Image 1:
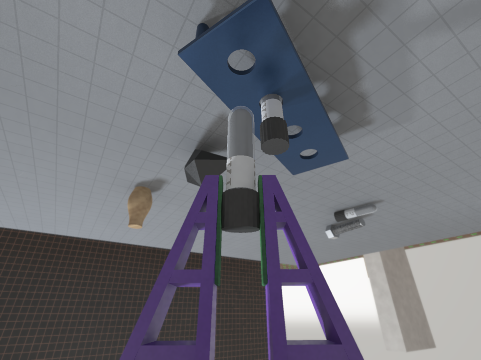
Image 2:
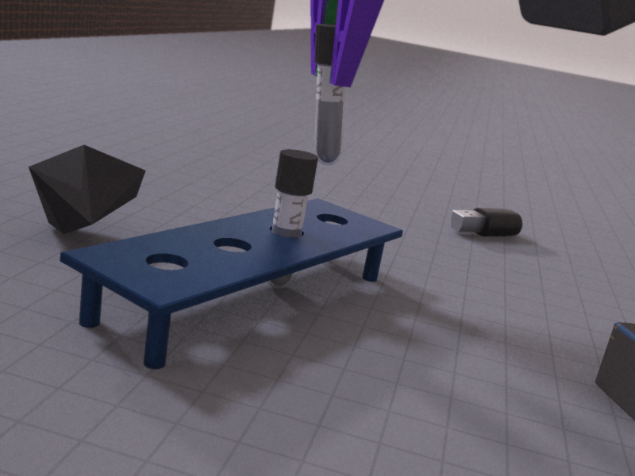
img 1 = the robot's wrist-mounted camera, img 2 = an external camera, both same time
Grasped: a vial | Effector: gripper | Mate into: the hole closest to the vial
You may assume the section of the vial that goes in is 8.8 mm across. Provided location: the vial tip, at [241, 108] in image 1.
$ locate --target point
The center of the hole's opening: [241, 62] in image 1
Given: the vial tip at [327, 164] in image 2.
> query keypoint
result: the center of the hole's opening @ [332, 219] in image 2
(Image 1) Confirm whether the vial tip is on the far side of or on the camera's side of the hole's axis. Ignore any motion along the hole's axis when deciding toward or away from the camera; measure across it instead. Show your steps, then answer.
Image 1: tip at [241, 108], hole at [241, 62]
Image 2: tip at [327, 164], hole at [332, 219]
Let g be the gap along the axis, d the offset away from image 1's camera, and s the offset to the right in image 1
s ≈ -0.3 mm
In image 1 it looks 14.3 mm out along the axis: 0.59 g + 0.81 d = 14.3
In image 2 it looks 16.5 mm out along the axis: 0.95 g - 0.12 d - 0.27 s = 16.5
Solving: g = 17.9 mm, d = 4.6 mm
Final answer: far side

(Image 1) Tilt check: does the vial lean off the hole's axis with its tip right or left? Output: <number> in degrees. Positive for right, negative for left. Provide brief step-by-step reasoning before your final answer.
Tip at [241, 108]
30 mm back along its center line: [240, 191]
If it were straight, that would be at [241, 186]
The difference has a component of 1.2 px left
At about 3.42 px/mm, that's 1.2 / 3.42 = 0.4 mm
Its back end leans asin(0.4 / 30) = 1° that way, so its tip points right
Final answer: 1

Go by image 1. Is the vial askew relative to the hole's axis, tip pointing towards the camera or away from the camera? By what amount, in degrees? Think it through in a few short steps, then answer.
If it were straight, the vial would be seen about 45° from end-on
It's seen about 52° from end-on
Its back end leans 52 - 45 = 7° away from the camera, so its tip points towards the camera
Final answer: towards, 7°
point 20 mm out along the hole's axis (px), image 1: [242, 102]
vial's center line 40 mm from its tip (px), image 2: [334, 31]
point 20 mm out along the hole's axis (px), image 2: [343, 159]
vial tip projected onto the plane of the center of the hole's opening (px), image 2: [318, 218]
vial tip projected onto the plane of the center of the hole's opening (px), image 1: [240, 74]
